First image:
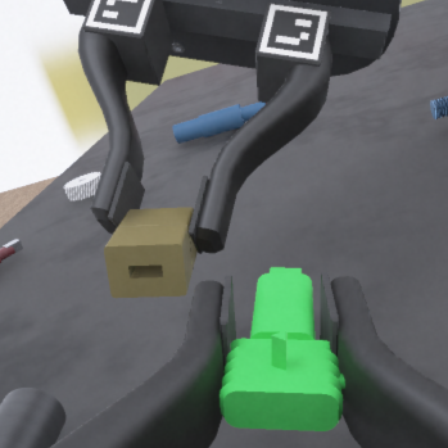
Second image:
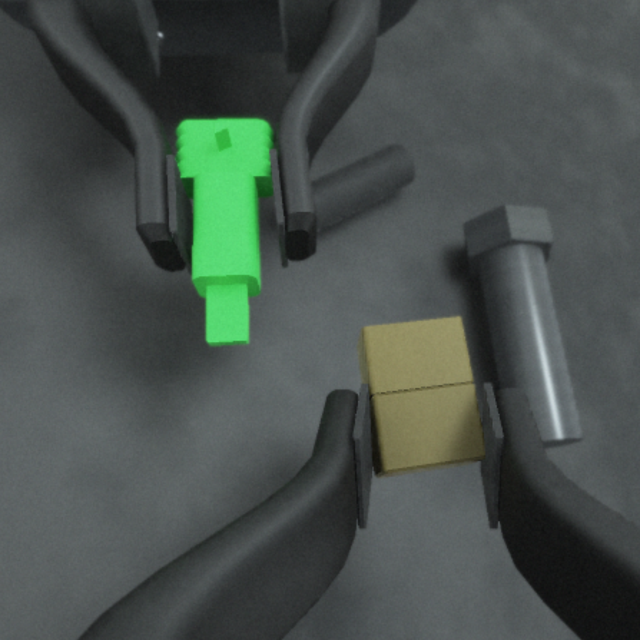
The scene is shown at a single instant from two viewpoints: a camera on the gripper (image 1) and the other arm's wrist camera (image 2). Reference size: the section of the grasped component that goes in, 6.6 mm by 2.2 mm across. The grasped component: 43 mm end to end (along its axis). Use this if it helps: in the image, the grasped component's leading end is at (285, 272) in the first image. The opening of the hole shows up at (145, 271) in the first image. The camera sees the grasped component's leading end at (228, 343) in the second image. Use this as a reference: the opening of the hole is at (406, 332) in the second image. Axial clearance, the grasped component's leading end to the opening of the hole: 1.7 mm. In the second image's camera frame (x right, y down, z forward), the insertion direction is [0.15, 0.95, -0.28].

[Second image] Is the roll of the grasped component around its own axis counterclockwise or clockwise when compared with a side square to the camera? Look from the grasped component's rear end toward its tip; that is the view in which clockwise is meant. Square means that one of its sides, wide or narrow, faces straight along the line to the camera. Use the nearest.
Clockwise
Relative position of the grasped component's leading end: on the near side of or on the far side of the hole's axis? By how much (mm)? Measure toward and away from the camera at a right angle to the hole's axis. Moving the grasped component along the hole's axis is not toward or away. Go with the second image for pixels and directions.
Near side, 1.2 mm
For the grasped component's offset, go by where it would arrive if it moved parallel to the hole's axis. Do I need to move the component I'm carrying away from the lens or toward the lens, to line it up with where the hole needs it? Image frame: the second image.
I need to move it away from the lens.
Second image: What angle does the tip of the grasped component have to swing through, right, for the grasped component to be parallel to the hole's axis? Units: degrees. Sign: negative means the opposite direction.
3
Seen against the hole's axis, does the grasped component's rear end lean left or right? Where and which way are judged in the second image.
Right
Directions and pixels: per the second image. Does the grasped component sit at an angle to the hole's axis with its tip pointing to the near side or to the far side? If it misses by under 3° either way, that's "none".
none
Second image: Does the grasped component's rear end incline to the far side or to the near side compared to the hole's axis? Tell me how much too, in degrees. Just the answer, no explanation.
Far side, 1°
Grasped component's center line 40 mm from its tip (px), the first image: (281, 398)
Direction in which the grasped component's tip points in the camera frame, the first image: [0.08, -0.40, 0.91]
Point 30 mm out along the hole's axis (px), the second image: (382, 184)
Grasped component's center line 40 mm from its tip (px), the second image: (226, 143)
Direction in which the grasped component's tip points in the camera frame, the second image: [0.09, 0.95, -0.30]
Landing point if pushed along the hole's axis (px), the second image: (228, 352)
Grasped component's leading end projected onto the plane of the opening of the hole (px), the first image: (285, 268)
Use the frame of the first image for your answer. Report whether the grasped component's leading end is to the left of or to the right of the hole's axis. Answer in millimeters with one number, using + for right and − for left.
30.3
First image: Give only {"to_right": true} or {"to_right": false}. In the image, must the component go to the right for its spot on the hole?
{"to_right": false}
